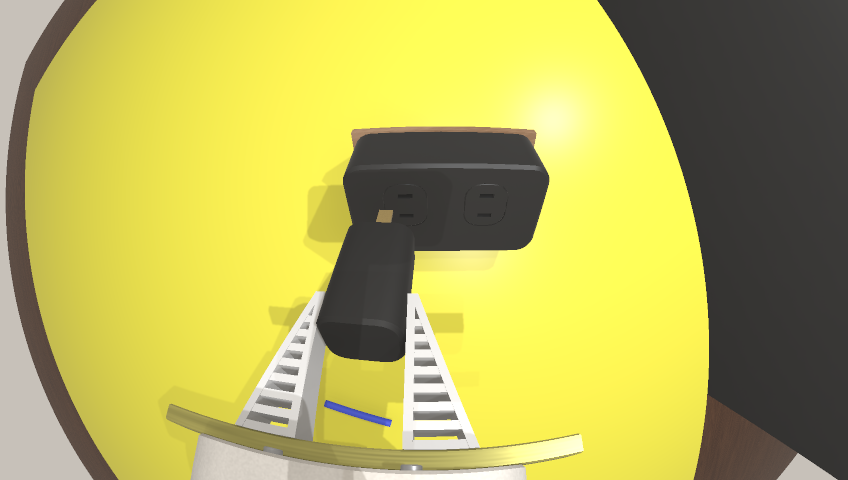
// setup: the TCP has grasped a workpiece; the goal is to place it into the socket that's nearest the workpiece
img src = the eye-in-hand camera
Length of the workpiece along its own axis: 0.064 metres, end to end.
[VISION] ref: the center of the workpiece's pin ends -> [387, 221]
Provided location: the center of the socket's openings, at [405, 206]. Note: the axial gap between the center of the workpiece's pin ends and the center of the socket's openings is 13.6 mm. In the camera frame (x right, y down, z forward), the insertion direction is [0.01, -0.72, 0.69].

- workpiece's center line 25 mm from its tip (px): [378, 259]
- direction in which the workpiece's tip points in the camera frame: [0.05, -0.66, 0.75]
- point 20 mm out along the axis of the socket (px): [403, 234]
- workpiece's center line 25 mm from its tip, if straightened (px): [381, 263]
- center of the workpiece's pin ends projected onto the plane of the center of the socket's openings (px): [390, 203]

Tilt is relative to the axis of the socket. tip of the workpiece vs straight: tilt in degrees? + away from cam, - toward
+4°

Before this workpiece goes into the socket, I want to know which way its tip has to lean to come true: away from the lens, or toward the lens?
Toward the lens

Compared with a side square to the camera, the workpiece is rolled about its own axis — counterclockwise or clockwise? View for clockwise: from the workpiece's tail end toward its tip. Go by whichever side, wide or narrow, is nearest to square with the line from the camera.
counterclockwise

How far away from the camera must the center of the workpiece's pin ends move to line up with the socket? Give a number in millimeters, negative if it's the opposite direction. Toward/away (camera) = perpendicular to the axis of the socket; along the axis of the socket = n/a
0.7

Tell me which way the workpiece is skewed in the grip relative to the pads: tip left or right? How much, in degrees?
right, 3°

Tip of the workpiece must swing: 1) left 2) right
1

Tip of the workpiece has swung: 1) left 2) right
2
